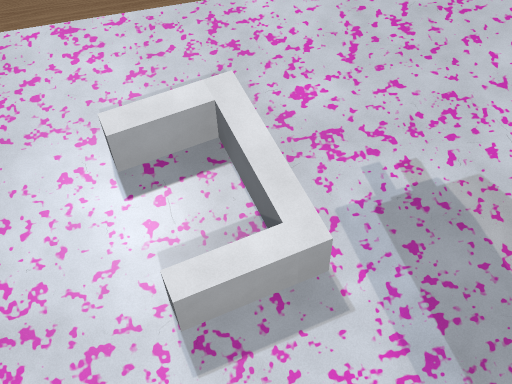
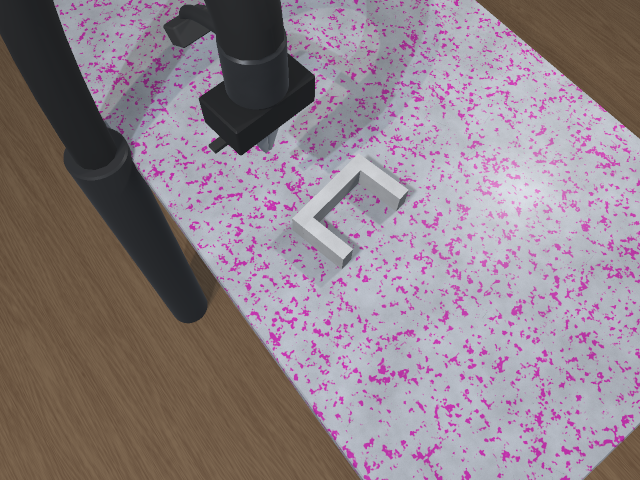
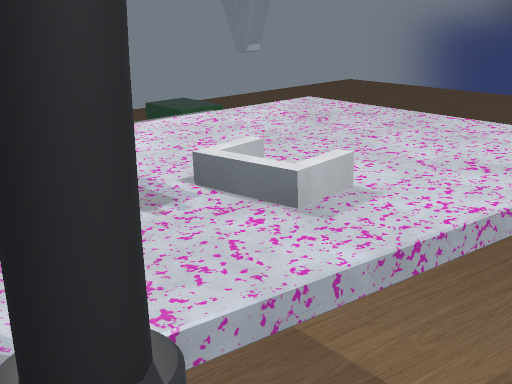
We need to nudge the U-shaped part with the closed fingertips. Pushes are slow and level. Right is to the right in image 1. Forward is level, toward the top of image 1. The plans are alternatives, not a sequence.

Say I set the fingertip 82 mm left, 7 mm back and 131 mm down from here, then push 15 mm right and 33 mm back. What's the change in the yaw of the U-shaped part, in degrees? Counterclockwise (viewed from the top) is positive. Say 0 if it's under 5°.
0

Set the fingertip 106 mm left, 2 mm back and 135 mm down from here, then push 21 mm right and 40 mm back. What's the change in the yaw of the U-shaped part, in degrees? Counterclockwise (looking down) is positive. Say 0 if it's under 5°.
0

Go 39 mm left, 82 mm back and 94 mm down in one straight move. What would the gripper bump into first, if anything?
Nothing
